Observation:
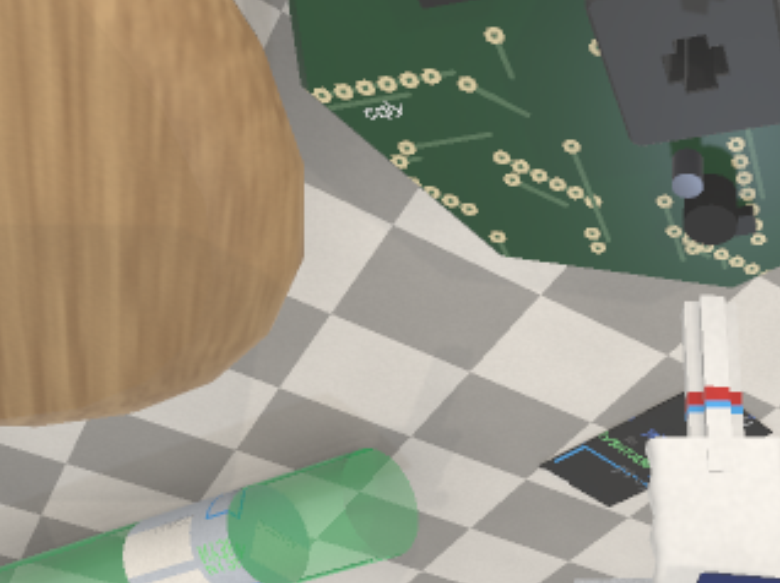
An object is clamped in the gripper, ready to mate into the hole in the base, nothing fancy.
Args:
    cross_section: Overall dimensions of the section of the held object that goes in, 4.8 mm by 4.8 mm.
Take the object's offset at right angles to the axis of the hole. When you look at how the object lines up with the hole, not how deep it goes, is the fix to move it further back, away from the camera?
No
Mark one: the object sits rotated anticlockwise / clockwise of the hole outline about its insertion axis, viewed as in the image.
clockwise
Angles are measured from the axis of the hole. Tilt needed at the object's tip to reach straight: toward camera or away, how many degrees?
Away, 15°
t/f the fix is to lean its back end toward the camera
true
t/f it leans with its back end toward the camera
false
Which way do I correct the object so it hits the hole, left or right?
left
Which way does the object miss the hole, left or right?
right
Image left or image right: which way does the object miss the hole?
Image right
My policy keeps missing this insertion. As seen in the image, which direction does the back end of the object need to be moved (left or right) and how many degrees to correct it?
Left, 3 degrees
